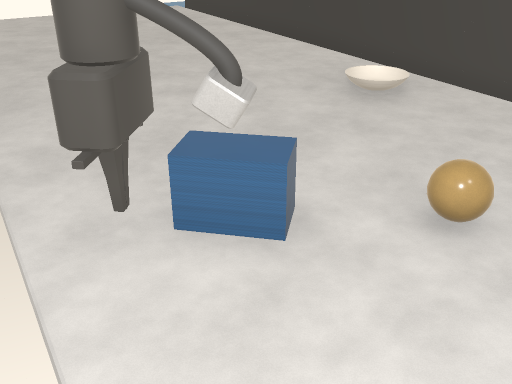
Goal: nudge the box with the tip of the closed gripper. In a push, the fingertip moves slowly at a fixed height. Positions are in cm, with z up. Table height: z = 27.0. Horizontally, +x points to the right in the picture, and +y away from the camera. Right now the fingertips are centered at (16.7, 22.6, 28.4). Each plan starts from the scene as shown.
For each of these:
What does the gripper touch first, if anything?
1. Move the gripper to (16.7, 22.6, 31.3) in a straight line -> Nothing
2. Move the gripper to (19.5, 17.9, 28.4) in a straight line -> Nothing
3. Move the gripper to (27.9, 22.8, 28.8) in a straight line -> The box
